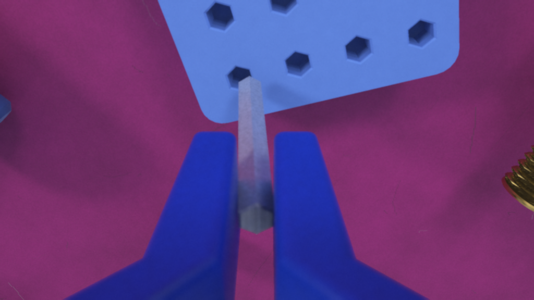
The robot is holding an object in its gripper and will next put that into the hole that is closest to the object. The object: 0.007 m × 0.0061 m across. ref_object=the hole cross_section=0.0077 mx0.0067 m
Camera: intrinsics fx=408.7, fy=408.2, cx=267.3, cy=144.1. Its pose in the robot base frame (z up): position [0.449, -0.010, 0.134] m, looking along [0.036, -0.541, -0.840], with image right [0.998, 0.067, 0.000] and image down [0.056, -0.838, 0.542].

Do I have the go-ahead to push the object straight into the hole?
Not yet. Tilt the object's rear end 3° left, pivoting on its tip. Twist it 15° counterclockwise, as seen from its rear end. Shift the object 3 mm left. Then push it straight in.
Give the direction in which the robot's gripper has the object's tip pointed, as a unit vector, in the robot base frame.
[-0.06, -0.02, -1.00]
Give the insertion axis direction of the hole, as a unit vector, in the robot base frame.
[0.00, 0.00, -1.00]
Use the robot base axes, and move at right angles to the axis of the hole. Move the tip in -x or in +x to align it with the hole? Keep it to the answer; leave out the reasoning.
-x
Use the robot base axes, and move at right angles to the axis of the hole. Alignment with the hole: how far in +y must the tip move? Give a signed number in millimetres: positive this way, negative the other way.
0
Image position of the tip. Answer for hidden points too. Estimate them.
[249, 87]
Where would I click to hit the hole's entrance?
[240, 79]
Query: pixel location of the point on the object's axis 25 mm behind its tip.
[252, 132]
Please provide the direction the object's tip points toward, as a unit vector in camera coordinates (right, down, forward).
[-0.06, -0.53, 0.85]
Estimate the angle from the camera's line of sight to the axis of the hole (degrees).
24
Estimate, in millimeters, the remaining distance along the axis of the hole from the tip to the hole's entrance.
5 mm
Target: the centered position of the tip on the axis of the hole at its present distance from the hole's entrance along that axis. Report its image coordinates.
[239, 86]
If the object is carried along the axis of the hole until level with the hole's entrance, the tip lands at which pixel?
[250, 79]
